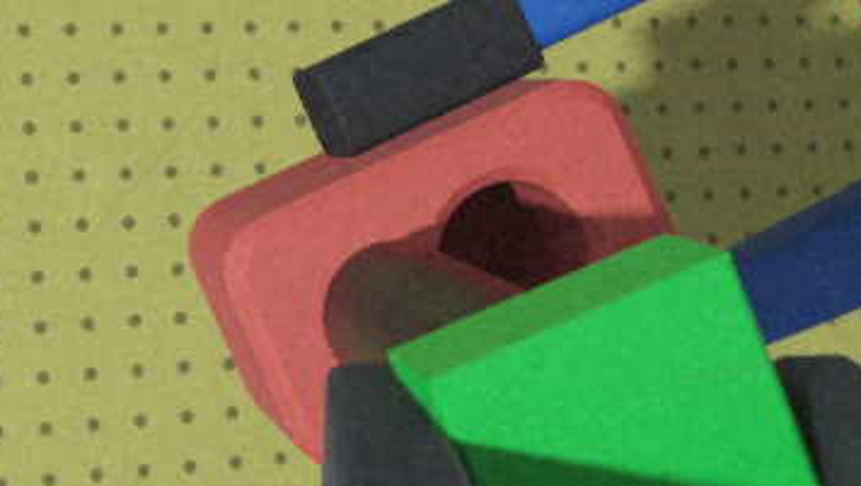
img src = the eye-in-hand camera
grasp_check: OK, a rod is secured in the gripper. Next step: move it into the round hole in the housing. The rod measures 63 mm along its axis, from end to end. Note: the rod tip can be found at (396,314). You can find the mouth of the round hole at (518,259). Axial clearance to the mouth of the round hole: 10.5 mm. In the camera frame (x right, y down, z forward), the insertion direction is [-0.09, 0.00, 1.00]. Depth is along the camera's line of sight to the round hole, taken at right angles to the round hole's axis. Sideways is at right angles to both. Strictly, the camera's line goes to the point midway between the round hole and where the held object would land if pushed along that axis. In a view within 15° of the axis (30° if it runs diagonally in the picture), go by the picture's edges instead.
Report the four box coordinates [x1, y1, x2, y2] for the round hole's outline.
[441, 181, 594, 337]
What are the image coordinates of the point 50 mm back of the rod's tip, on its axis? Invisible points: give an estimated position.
(570,424)
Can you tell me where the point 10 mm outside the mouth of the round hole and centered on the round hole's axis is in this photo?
(550,269)
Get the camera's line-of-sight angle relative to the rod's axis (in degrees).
16.0 deg
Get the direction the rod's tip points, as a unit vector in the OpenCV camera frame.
[-0.08, -0.03, 1.00]
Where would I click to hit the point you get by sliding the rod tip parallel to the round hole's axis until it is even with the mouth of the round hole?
(371,301)
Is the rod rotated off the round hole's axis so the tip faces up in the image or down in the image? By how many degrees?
up, 1.4 deg
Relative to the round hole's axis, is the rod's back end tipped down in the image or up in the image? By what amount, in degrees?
down, 1.4 deg
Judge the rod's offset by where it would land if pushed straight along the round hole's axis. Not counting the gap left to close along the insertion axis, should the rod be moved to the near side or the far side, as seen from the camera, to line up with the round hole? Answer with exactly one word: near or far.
far
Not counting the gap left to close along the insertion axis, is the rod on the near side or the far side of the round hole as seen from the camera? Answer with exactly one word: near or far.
near
